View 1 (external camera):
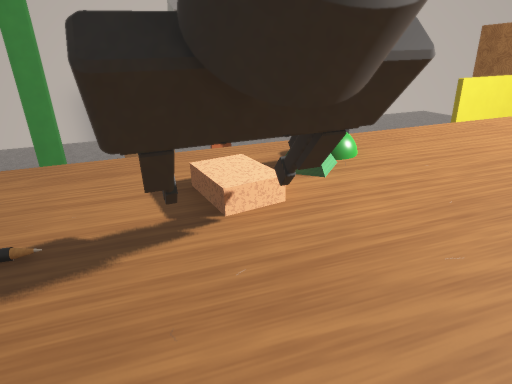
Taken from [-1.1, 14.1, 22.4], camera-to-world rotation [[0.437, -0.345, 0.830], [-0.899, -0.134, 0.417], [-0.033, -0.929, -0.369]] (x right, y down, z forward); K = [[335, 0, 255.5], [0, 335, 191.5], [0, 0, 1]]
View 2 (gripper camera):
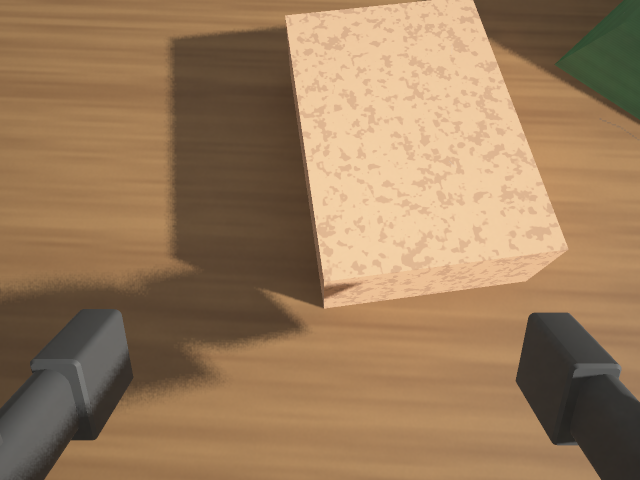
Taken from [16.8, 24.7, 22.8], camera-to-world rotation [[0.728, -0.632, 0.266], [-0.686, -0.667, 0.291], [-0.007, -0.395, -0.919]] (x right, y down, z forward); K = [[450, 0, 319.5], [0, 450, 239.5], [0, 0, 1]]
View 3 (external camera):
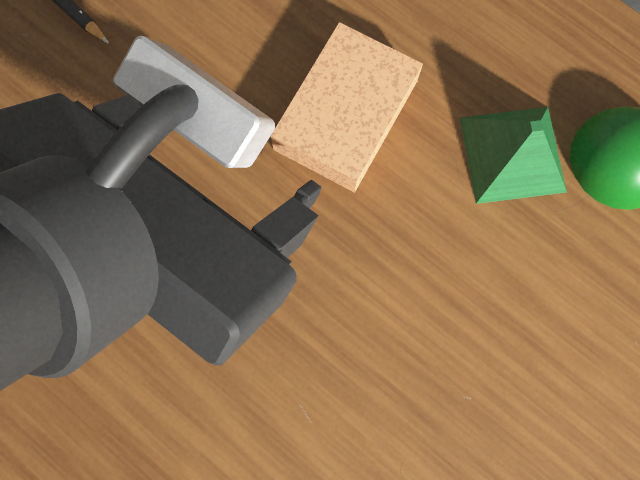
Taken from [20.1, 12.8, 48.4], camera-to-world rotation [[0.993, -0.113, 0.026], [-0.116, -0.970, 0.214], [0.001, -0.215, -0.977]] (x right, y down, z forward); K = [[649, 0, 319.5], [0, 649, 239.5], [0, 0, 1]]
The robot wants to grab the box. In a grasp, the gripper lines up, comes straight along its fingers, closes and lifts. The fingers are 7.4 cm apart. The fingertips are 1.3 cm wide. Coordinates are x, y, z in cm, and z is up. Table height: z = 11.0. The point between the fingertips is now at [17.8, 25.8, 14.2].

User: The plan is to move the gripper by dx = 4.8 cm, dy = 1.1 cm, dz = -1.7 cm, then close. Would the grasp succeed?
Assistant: Yes
